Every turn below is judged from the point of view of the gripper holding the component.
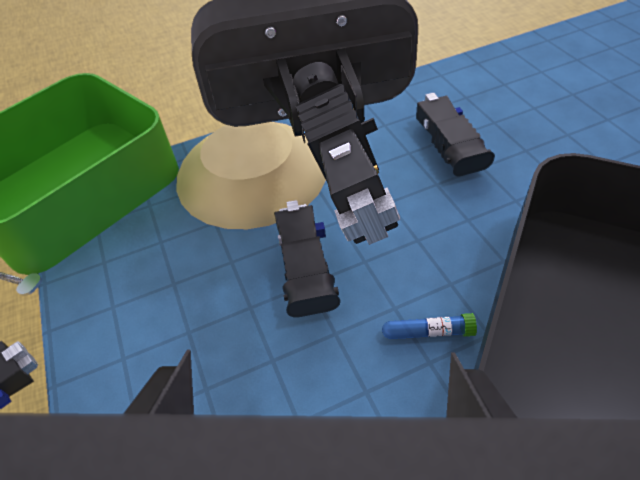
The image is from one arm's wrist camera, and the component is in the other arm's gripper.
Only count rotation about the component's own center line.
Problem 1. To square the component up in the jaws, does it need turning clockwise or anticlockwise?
anticlockwise

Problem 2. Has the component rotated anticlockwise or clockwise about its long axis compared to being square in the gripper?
clockwise
